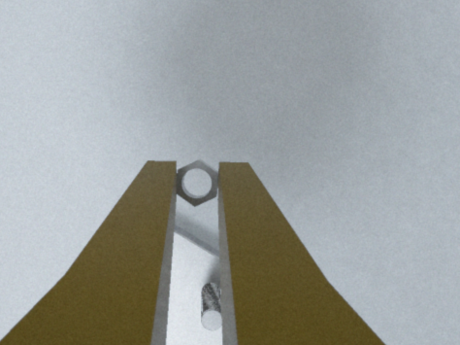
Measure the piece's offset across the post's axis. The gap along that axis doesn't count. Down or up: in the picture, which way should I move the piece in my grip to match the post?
down

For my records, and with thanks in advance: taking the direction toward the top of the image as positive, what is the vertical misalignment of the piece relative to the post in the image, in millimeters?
+38.1 mm

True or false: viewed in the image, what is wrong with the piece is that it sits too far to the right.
False

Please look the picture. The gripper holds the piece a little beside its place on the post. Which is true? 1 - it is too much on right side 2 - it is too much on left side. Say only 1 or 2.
2
